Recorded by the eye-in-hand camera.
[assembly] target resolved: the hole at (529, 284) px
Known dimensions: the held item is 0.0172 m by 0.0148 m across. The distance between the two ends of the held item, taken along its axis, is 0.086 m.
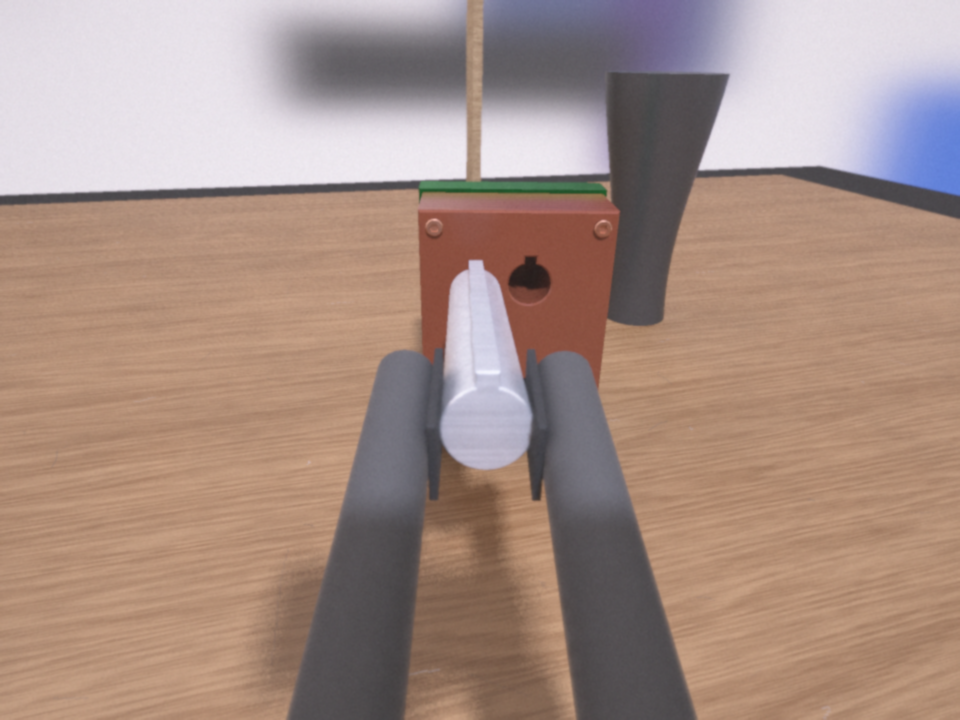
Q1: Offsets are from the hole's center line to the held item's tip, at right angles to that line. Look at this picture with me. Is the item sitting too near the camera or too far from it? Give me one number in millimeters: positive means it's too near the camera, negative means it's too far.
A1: +13.8 mm
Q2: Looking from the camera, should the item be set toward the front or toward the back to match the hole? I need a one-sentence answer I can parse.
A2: It should be set toward the back.
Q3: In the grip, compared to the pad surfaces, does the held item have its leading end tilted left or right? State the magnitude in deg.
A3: left, 1 deg
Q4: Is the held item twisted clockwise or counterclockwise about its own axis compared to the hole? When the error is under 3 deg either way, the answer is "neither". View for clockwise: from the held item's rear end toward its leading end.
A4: neither
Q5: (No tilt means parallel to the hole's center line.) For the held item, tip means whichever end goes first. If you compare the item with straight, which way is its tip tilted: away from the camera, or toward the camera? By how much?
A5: Away from the camera, 6 degrees
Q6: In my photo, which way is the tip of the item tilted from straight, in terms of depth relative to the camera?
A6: Away from the camera
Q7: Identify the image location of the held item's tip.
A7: (475,293)
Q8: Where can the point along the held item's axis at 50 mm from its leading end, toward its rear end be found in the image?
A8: (480,351)
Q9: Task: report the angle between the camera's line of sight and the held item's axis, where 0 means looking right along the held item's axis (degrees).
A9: 14 deg
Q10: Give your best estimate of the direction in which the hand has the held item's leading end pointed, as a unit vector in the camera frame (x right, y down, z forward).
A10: [-0.03, -0.35, 0.94]
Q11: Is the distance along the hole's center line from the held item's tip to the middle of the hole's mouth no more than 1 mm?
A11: no
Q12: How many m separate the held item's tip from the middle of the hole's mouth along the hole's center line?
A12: 0.0361 m
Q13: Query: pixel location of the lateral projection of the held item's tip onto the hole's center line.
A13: (541,325)
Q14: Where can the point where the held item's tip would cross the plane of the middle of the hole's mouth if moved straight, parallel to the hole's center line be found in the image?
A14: (473,256)
